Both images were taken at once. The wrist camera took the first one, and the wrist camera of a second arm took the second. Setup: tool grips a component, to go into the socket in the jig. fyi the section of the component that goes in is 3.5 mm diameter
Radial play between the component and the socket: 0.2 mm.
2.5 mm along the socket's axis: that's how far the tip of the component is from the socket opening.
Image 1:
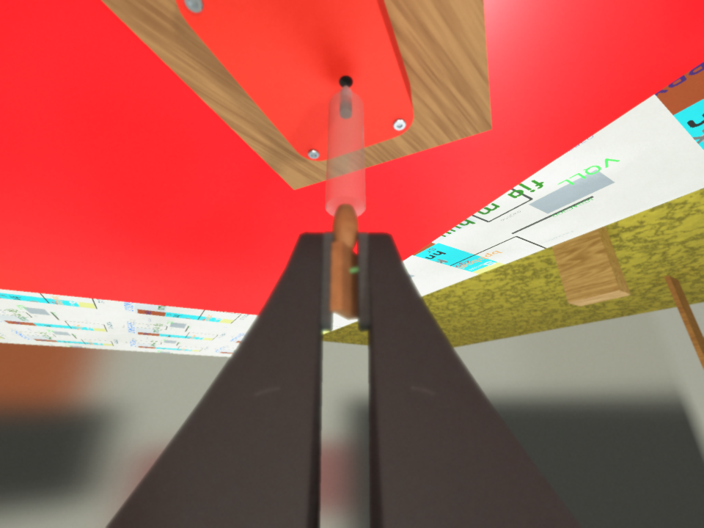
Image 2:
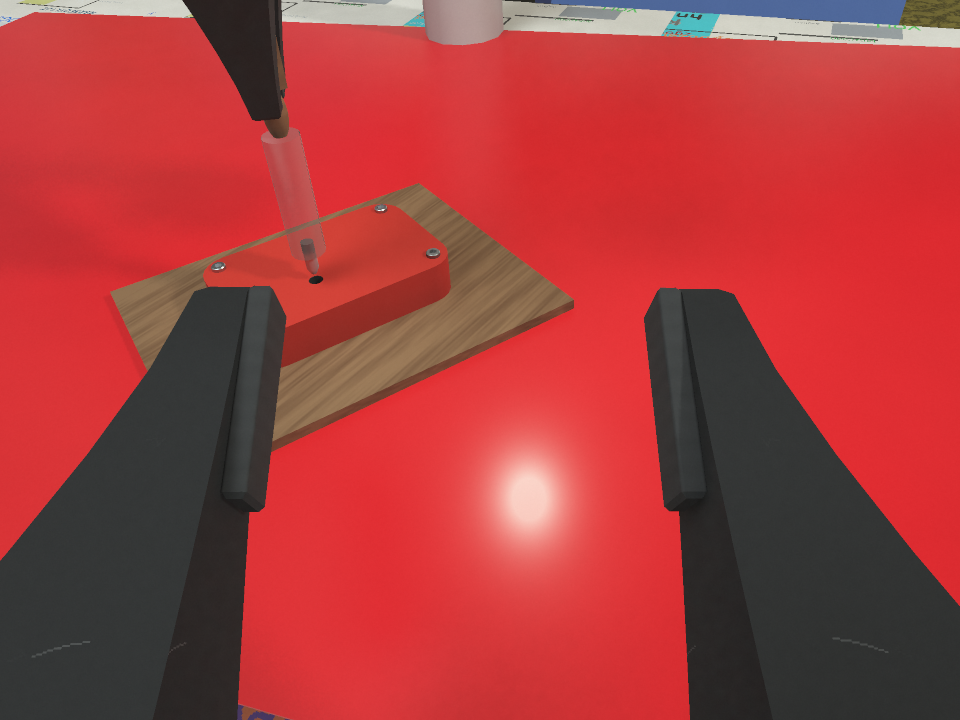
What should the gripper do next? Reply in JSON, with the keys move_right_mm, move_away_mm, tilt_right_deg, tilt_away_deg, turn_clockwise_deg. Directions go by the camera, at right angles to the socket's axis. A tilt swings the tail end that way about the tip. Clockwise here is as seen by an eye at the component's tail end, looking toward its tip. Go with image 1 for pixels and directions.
{"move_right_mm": 0.0, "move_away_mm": 0.0, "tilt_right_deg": 0, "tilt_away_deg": 0, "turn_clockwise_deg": 0}
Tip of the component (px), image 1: (345,88)
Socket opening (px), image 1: (345,82)
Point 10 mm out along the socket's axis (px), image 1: (345,106)
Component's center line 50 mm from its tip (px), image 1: (345,241)
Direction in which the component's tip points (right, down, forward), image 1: [-0.01, -0.92, 0.40]
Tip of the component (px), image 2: (314,272)
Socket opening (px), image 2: (316,279)
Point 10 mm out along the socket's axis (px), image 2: (308,250)
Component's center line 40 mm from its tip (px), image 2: (281,139)
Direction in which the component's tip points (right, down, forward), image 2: [0.05, 0.75, 0.66]
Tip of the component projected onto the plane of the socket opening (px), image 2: (316,279)
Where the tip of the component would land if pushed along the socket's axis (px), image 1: (345,82)
